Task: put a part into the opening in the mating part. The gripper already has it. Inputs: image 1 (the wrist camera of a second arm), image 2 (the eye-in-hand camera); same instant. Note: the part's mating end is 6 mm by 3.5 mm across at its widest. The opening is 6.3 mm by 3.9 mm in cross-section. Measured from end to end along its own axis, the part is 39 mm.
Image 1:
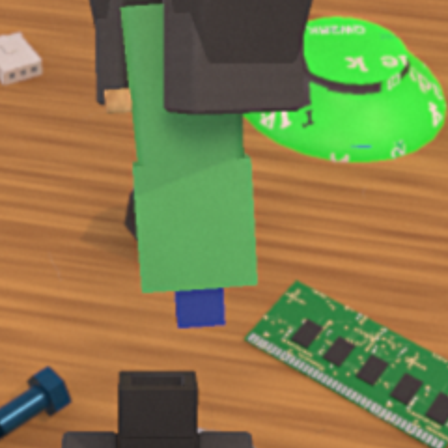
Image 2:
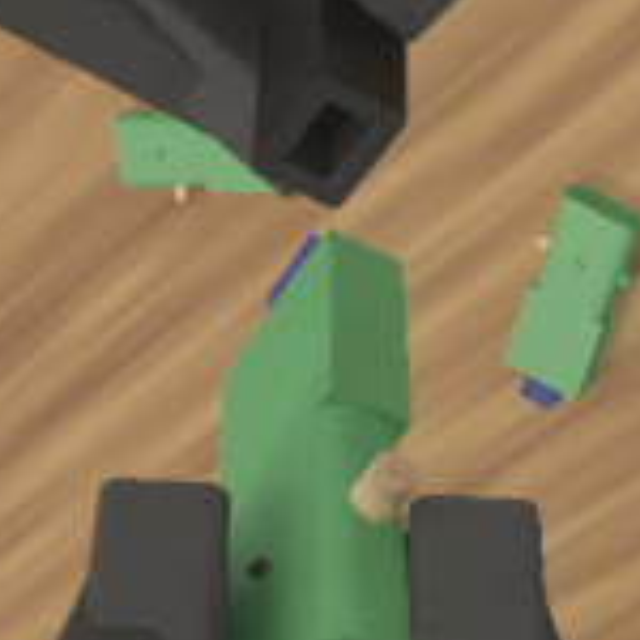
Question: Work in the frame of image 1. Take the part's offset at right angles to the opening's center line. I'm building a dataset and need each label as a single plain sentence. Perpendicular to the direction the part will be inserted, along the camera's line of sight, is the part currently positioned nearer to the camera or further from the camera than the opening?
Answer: It is positioned further from the camera.

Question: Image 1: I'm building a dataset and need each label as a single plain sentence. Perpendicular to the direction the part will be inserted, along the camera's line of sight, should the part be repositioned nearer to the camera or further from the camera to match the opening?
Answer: It should be repositioned nearer to the camera.

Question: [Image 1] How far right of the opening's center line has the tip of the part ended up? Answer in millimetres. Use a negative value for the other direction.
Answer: +5.3

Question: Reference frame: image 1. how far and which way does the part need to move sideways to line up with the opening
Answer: 5.3 mm left

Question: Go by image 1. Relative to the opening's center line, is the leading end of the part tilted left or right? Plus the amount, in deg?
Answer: Right, 4 deg

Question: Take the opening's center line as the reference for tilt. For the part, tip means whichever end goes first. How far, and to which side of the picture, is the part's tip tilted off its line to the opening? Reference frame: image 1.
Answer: 4° to the right

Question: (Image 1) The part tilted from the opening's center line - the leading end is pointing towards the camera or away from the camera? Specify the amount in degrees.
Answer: 0 deg

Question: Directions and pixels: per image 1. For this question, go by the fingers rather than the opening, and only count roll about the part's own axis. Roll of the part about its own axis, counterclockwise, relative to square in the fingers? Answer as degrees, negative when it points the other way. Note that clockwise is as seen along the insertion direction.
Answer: -28

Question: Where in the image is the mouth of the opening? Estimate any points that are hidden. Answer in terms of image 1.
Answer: (157, 380)

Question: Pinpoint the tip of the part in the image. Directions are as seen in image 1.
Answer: (200, 323)

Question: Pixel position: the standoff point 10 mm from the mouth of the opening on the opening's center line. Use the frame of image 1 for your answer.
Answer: (157, 302)

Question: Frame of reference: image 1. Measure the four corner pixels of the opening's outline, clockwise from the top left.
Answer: (132, 375), (182, 375), (183, 385), (132, 385)

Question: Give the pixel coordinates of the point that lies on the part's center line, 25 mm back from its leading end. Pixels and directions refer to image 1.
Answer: (188, 124)

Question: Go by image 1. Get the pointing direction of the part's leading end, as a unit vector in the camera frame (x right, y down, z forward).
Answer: [0.07, 0.98, 0.18]

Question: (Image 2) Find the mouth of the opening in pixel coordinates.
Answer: (328, 144)

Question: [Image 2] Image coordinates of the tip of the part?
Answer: (311, 270)

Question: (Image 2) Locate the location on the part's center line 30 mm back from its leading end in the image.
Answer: (312, 600)

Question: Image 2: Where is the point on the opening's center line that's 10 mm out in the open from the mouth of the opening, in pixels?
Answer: (325, 239)

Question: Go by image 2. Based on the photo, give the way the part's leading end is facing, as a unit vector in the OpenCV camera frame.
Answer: [-0.01, -0.51, 0.86]

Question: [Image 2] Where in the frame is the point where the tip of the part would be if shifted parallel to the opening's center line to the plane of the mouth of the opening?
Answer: (314, 207)

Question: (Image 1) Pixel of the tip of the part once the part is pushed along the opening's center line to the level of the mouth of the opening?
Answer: (200, 374)

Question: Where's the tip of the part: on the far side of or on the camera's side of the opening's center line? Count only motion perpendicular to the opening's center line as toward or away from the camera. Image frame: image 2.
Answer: Far side

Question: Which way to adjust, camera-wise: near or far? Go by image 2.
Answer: Near.
